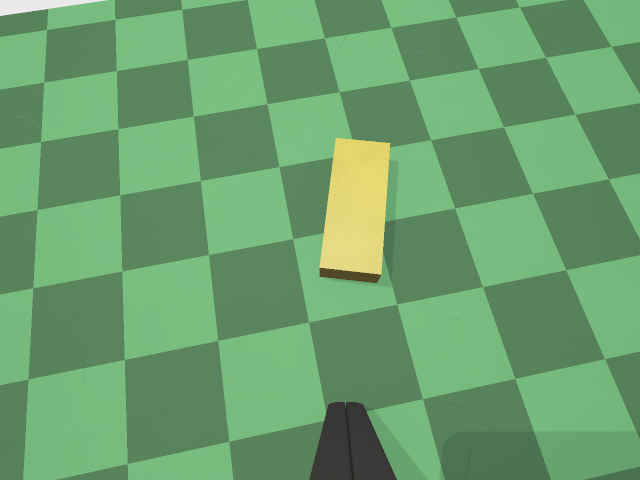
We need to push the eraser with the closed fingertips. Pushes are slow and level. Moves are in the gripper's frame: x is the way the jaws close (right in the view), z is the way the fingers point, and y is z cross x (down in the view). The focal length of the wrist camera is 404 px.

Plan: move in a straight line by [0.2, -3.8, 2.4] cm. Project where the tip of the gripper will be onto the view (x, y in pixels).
[348, 266]

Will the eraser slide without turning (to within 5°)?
Yes.
